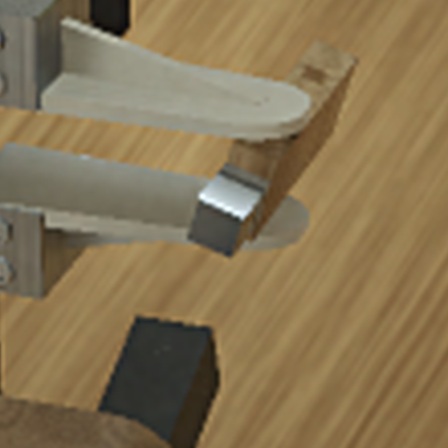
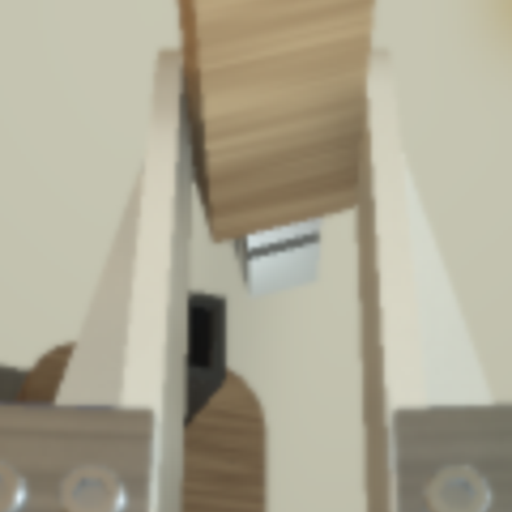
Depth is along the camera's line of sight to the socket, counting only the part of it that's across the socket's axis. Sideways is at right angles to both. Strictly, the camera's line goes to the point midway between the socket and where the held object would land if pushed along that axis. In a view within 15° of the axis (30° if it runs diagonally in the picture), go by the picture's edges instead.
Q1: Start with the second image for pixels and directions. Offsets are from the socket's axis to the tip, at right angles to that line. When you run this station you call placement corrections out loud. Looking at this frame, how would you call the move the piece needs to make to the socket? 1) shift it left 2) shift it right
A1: 1
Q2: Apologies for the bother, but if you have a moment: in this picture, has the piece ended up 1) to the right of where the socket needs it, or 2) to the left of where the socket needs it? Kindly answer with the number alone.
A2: 1
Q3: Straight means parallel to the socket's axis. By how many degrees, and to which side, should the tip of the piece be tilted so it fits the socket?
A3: 20° to the left
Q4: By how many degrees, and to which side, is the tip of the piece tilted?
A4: 20° to the right
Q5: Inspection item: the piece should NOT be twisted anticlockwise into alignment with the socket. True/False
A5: True
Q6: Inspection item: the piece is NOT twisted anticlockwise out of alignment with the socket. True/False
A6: False
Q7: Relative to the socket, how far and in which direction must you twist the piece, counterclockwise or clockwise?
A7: Twist it 16° clockwise.
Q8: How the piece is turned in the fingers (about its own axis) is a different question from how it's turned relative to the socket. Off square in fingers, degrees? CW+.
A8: -16°
